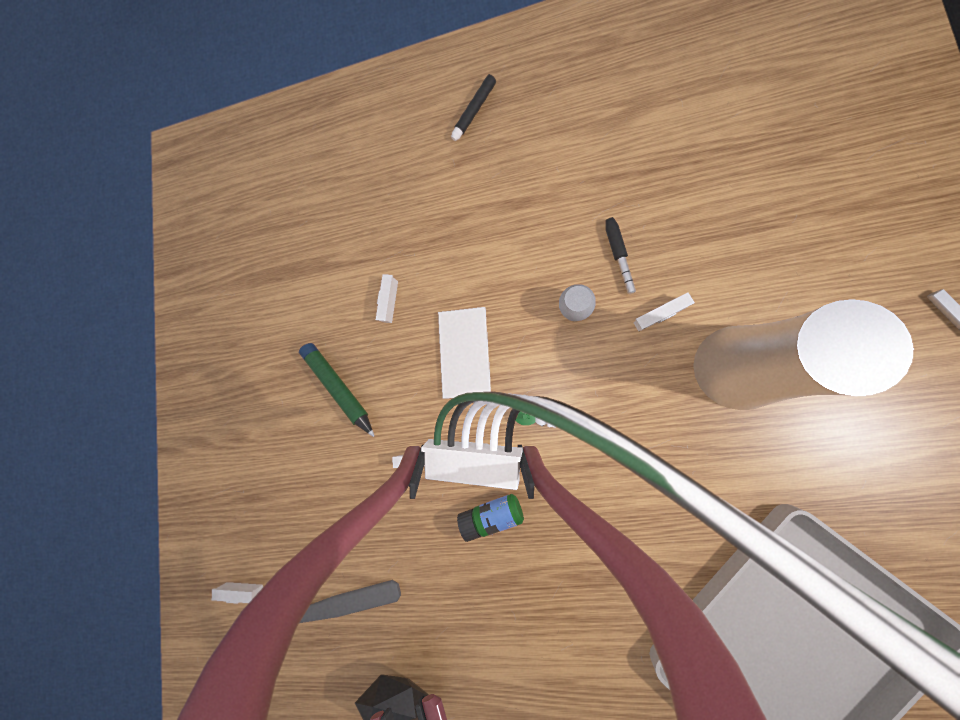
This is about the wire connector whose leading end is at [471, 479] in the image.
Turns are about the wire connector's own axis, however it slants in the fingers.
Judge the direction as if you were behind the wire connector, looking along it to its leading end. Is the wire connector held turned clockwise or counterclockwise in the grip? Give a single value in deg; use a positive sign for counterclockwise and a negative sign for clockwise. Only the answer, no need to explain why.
-13
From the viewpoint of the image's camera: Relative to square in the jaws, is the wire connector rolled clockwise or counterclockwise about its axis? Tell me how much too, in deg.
clockwise, 13°
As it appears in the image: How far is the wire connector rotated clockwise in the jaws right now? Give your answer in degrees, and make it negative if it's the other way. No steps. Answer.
13
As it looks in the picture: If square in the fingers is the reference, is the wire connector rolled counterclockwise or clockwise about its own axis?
clockwise
